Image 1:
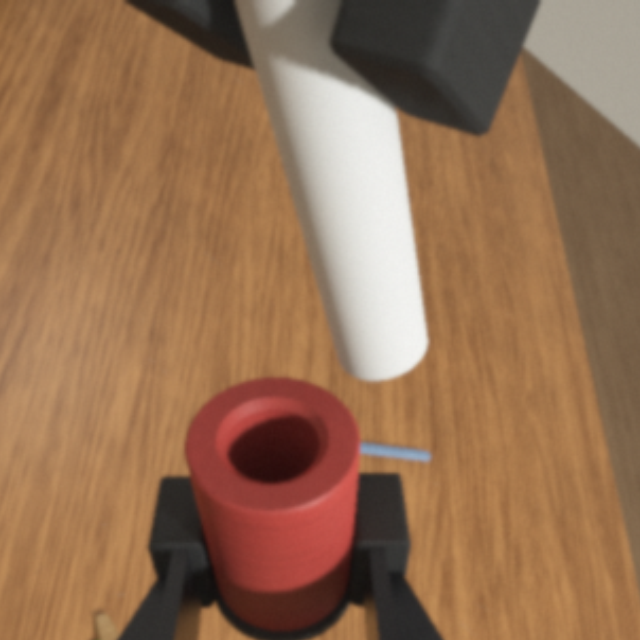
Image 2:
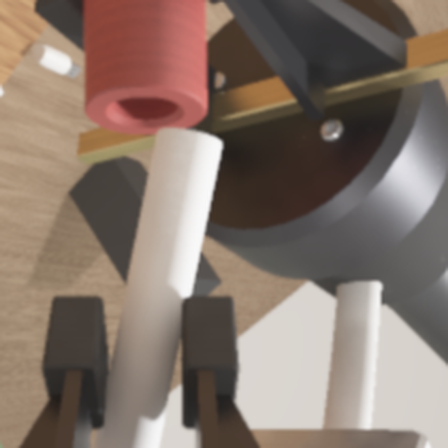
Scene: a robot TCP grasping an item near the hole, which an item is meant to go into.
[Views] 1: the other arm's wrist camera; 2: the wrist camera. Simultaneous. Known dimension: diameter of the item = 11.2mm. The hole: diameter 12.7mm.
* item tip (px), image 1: (381, 347)
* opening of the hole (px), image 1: (272, 439)
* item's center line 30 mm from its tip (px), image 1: (329, 102)
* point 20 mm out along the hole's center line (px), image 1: (262, 321)
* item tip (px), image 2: (189, 138)
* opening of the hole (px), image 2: (145, 113)
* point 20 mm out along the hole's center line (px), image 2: (144, 215)
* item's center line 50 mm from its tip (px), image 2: (131, 420)
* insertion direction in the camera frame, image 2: [0.00, -1.00, 0.06]
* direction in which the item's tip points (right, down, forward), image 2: [0.20, -0.98, -0.06]
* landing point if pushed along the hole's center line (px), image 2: (189, 82)
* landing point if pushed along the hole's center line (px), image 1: (375, 401)

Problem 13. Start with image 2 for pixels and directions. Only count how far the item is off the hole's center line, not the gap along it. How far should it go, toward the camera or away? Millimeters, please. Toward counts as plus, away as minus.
-13.2 mm

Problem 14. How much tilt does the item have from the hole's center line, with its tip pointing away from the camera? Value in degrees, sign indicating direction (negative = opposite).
-7

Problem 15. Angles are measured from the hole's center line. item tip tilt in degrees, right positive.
12

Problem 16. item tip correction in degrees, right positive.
-12

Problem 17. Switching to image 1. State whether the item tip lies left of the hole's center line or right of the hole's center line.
right

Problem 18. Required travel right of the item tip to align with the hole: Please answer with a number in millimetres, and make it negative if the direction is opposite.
-13.8
